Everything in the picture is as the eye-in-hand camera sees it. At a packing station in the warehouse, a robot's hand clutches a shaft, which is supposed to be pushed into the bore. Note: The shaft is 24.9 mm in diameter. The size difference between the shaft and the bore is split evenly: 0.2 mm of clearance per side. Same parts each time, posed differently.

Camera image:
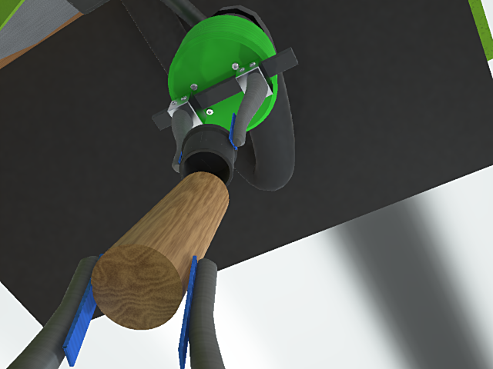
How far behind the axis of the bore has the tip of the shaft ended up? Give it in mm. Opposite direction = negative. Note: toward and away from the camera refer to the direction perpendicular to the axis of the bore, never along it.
-5.6
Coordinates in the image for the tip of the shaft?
(202, 197)
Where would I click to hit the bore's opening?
(206, 172)
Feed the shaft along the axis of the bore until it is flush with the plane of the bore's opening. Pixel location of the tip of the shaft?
(208, 163)
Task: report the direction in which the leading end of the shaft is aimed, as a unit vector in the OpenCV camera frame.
[0.09, -0.23, 0.97]
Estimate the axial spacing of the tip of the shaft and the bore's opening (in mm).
30.5 mm

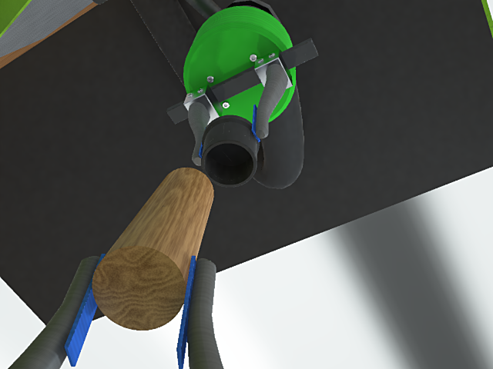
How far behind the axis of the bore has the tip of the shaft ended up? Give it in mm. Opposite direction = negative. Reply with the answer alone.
3.4
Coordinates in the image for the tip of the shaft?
(187, 193)
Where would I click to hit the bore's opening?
(228, 164)
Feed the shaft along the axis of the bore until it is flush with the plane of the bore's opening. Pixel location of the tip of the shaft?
(193, 165)
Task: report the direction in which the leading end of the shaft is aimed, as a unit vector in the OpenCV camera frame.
[0.01, -0.25, 0.97]
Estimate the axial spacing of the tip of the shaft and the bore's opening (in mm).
25.0 mm

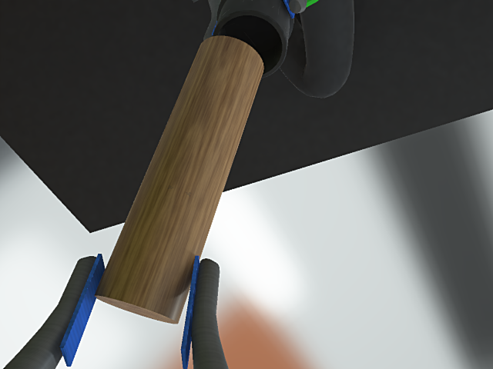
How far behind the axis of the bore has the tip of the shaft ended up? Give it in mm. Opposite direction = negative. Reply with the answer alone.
2.2
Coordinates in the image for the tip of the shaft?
(231, 61)
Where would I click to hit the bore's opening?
(249, 47)
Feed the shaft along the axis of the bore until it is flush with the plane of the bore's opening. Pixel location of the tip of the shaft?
(234, 48)
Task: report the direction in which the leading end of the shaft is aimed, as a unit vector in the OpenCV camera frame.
[0.27, -0.87, 0.40]
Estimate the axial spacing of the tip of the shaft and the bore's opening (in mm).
9.1 mm
